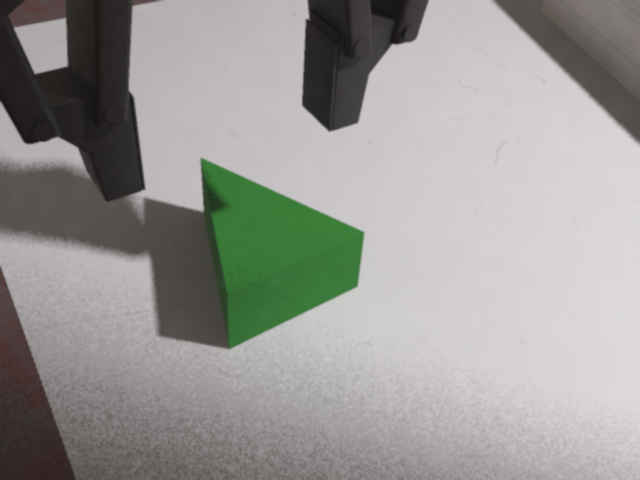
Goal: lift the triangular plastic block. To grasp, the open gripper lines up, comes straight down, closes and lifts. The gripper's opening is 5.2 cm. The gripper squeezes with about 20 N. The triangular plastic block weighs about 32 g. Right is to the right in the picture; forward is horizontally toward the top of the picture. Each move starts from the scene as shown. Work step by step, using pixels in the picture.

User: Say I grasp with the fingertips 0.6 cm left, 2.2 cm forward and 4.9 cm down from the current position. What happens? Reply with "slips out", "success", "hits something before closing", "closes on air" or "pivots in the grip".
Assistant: Open fingertips: (145, 256) and (291, 205)
Their height above the table: 1.6 cm
Way in: clear.
The fingers overlap it by 0.9 cm from their tips.
Width at the pads: 2.6 cm
Once gripped, the pads press on it about 20° from head-on.
Weight: about 32 g
Center of mass: (262, 251), 1.2 cm horizontally from the middle of where it's gripped
The pads can hold that.
Answer: success

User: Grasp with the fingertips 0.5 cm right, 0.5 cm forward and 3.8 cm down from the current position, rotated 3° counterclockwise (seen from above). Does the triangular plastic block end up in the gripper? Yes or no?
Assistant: Open fingertips: (171, 271) and (323, 210)
Their height above the table: 2.7 cm
Way in: clear.
Between the pads: nothing. They close 0.3 cm short of it.
Answer: No

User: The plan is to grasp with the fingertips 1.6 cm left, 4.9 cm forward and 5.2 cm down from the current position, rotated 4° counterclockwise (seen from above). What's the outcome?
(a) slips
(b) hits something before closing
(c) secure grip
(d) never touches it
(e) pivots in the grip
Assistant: Open fingertips: (129, 207) and (261, 158)
Their height above the table: 1.3 cm
Way in: clear.
The fingers overlap it by 1.2 cm from their tips.
Width at the pads: 0.4 cm
Once gripped, the pads press on it about 20° from head-on.
Weight: about 32 g
Center of mass: (262, 251), 3.7 cm horizontally from the middle of where it's gripped
The pads can hold that.
Answer: c
